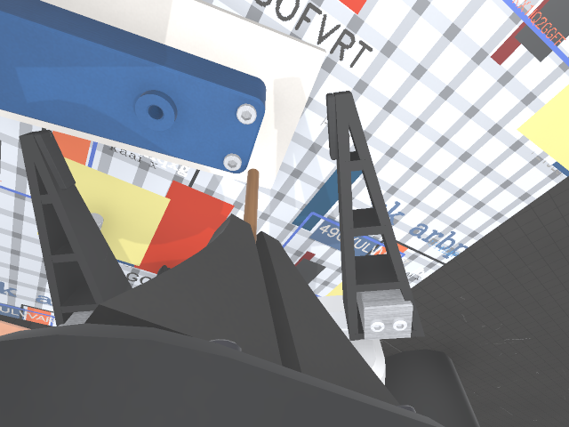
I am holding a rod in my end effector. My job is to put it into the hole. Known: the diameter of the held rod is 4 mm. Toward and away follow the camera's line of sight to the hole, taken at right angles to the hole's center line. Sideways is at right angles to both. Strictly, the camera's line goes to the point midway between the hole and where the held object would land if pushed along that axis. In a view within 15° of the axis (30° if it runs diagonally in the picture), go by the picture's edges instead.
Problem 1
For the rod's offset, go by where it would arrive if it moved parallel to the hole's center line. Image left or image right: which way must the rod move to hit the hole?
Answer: Image left

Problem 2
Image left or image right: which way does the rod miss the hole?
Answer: Image right

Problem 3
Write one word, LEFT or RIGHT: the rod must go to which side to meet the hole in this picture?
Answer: LEFT

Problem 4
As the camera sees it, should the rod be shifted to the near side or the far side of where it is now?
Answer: the near side

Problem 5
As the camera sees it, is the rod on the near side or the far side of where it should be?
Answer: the far side
